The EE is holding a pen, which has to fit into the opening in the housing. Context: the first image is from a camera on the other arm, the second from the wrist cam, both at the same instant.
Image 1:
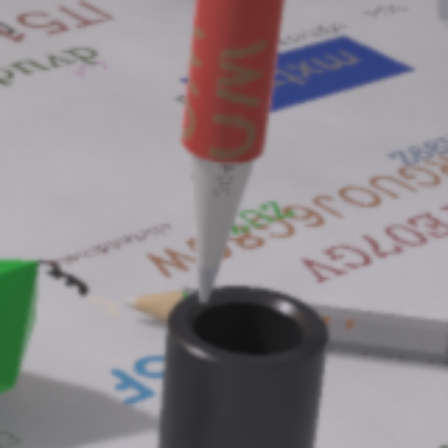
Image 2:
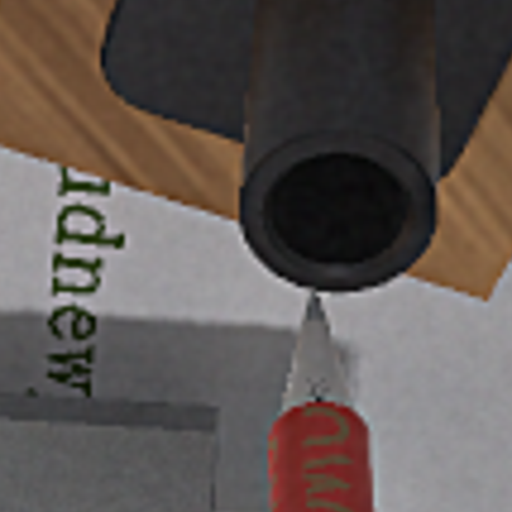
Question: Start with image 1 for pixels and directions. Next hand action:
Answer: Swing the pen's tail end 2° to the far side, pivoting on its leading end. Move the pen 5.3 mm right and 3.5 mm to the far side. Then push it straight in.
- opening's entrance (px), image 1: x=248, y=323
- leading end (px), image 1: x=203, y=300
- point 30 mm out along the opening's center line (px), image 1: x=273, y=80
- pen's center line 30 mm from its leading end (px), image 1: x=233, y=55
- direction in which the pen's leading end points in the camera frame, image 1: [-0.13, 0.79, 0.59]
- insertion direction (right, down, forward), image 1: [-0.11, 0.82, 0.56]
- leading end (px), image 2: x=313, y=296
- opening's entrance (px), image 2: x=338, y=216
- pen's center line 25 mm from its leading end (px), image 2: x=321, y=480
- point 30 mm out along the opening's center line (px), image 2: x=332, y=431
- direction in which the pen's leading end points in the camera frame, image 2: [0.00, -0.77, 0.64]
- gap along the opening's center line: 4.3 mm
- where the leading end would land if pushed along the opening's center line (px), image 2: x=315, y=267
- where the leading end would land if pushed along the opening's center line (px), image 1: x=200, y=334
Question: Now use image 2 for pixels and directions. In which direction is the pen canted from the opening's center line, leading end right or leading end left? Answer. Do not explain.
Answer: left
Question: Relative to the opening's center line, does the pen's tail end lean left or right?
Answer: right
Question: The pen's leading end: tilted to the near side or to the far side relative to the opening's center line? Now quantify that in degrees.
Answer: near side, 1°
